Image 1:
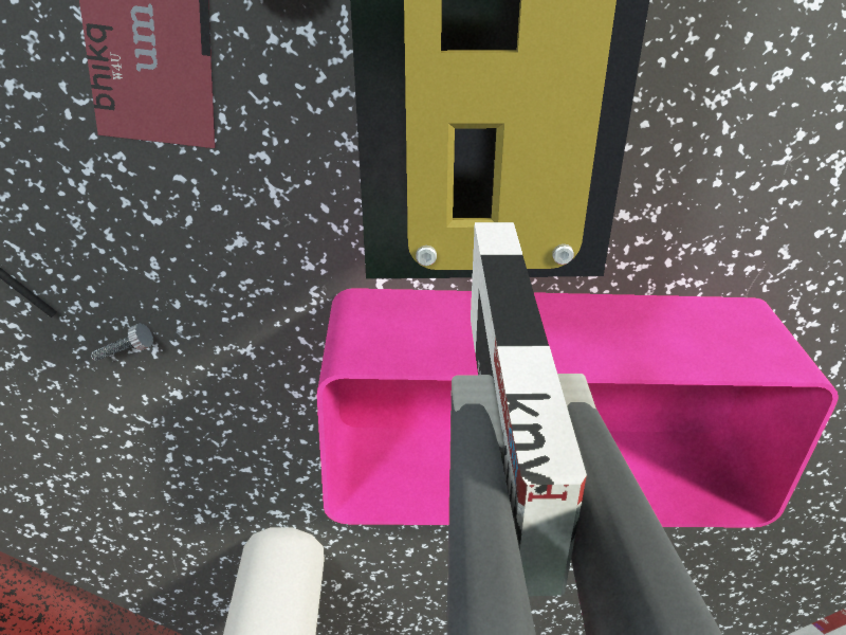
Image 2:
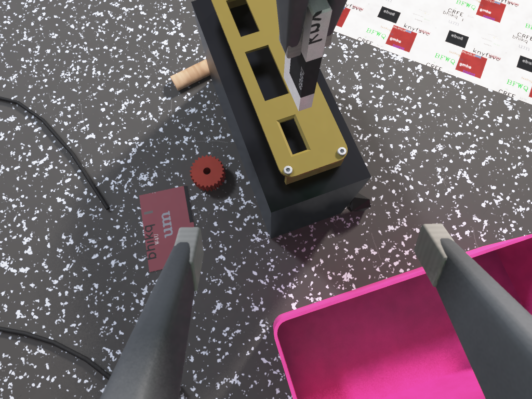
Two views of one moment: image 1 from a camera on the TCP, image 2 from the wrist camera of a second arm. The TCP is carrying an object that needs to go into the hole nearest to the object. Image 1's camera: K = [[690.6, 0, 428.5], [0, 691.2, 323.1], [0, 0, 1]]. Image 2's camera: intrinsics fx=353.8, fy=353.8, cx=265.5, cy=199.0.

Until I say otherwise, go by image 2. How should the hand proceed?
It's lined up and straight, so guide it straight in.
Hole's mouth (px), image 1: (474, 177)
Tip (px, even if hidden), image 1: (490, 271)
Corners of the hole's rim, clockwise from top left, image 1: (455, 130), (497, 129), (492, 221), (452, 221)
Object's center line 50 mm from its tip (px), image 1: (522, 428)
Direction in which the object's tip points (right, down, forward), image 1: [-0.03, -0.56, 0.83]
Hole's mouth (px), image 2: (293, 135)
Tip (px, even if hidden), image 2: (297, 92)
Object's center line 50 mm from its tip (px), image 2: (305, 30)
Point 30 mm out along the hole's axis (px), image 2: (296, 114)
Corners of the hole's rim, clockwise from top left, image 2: (279, 121), (293, 117), (307, 148), (292, 154)
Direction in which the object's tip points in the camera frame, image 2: [0.01, 0.28, 0.96]
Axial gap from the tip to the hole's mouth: 55 mm
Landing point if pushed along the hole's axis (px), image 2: (291, 134)
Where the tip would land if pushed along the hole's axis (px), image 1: (471, 174)
